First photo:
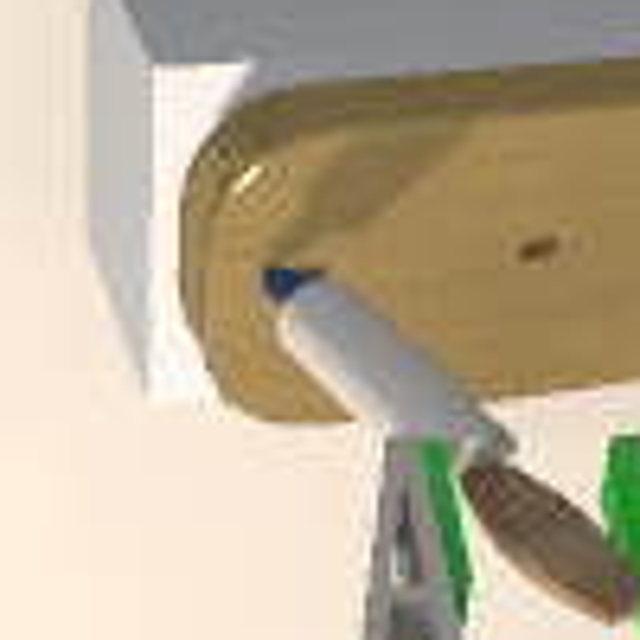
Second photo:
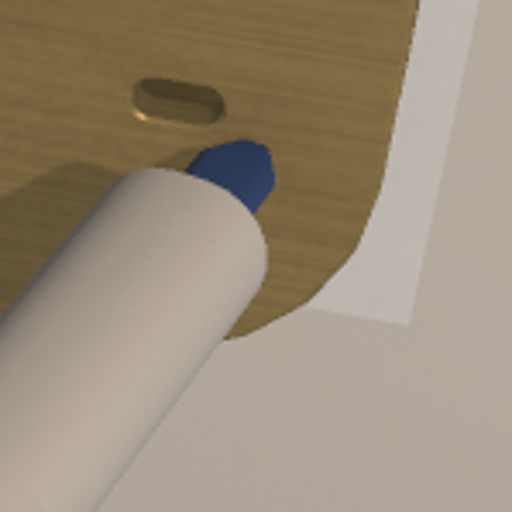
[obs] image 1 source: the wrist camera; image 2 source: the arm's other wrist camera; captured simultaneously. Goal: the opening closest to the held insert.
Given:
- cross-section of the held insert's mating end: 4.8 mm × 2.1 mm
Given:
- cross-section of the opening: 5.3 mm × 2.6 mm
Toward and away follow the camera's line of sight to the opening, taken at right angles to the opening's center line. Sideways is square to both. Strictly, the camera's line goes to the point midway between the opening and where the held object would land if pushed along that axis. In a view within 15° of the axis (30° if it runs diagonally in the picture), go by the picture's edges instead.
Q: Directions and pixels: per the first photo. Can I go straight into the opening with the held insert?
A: No. Swing the held insert's back end 11.9° to the left and 6.0° toward the viewer, pivoting on its tip. Shift the held insert 3 mm to the right and 4 mm away from the viewer. Then guide it straight in.

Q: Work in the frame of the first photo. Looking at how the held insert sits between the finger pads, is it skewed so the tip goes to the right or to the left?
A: Left
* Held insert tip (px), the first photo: (269,269)
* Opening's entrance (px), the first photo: (306,276)
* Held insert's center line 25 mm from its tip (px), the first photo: (384,380)
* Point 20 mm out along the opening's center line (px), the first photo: (359,371)
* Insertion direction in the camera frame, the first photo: [-0.22, -0.40, 0.89]
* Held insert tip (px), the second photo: (253,148)
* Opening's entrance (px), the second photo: (177,104)
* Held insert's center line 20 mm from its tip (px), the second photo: (112,327)
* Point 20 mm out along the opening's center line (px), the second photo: (114,300)
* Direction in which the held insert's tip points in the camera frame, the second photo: [0.51, -0.54, 0.67]
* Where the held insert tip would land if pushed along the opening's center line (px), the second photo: (254,144)
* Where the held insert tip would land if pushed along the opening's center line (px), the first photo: (268,267)
